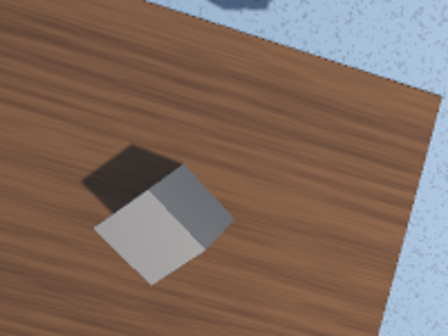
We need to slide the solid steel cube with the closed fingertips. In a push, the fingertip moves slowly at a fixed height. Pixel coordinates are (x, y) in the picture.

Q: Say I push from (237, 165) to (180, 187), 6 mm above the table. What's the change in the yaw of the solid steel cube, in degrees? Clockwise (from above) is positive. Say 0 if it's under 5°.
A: -28
